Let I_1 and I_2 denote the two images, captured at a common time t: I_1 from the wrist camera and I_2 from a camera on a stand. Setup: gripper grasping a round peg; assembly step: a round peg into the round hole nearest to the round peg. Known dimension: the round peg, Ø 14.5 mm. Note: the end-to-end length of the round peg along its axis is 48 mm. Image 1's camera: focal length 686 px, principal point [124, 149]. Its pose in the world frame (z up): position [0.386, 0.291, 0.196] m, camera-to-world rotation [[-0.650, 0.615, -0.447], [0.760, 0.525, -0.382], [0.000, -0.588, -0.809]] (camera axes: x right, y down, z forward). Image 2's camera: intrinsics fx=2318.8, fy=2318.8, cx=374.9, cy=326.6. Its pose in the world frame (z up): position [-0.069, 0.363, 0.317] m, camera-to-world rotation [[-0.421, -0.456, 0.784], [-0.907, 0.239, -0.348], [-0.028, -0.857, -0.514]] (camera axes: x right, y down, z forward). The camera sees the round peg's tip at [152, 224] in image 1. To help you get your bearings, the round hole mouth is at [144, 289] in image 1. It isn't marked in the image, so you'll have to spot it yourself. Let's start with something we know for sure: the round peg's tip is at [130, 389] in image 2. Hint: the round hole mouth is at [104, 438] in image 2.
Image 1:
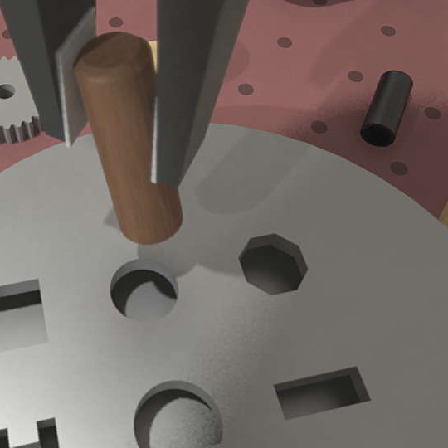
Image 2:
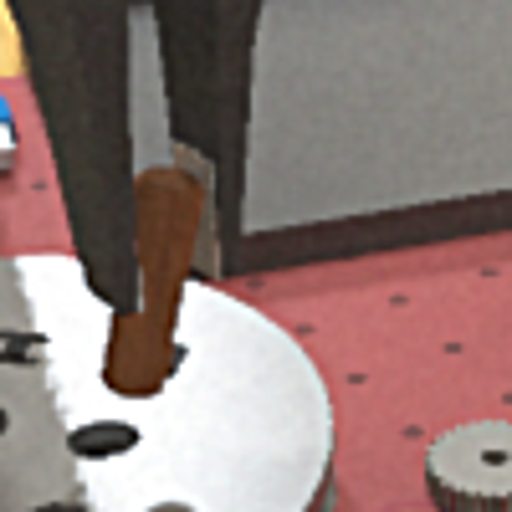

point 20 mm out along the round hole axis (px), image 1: [146, 249]
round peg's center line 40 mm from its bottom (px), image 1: [119, 86]
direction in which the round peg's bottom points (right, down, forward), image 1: [0.18, 0.72, 0.67]
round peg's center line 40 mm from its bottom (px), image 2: [164, 215]
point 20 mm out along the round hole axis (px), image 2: [95, 358]
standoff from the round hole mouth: 1.55 cm
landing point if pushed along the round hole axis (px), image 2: [136, 451]
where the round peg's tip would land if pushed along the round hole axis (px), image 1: [150, 256]
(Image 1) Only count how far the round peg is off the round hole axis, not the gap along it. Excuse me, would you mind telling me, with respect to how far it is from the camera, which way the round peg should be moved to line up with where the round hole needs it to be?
Nearer the camera
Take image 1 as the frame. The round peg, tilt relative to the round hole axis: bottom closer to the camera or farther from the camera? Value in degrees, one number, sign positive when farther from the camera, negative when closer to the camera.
-10
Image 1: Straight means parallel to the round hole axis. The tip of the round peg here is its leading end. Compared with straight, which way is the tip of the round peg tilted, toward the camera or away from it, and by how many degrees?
Toward the camera, 10°
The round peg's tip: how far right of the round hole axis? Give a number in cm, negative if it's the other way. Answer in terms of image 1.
0.09
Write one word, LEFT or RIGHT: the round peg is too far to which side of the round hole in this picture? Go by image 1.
RIGHT
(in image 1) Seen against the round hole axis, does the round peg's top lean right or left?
left
